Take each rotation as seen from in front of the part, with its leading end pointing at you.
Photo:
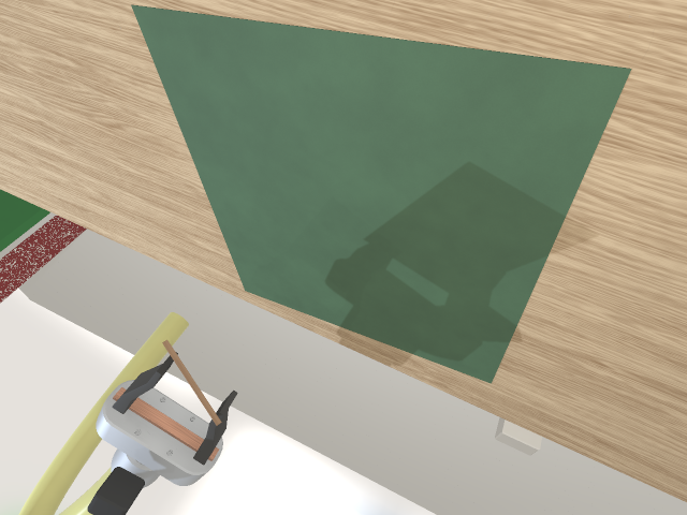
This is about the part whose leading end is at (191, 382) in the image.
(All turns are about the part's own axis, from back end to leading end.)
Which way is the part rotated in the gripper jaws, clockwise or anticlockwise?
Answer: Clockwise
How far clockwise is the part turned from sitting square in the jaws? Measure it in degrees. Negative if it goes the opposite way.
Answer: 21
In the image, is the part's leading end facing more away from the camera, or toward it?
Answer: Toward
